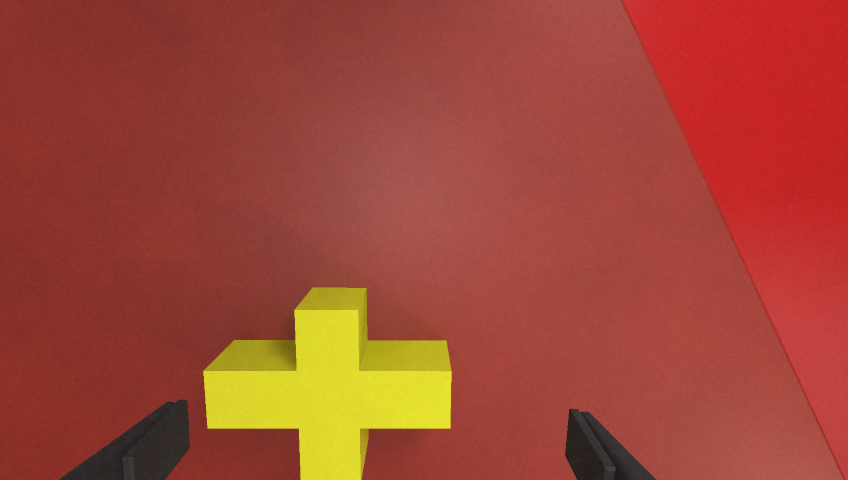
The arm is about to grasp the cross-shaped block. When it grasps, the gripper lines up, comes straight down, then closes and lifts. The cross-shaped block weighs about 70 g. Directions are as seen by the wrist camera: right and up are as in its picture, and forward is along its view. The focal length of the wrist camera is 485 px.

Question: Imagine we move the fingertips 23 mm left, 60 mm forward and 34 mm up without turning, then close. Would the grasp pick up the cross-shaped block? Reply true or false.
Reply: false

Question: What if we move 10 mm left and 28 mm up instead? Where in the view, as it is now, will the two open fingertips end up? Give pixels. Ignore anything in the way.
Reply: (145, 301) and (522, 311)

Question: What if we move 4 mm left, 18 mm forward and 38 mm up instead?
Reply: (209, 258) and (533, 268)

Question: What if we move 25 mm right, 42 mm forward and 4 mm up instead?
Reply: (331, 361) and (606, 368)
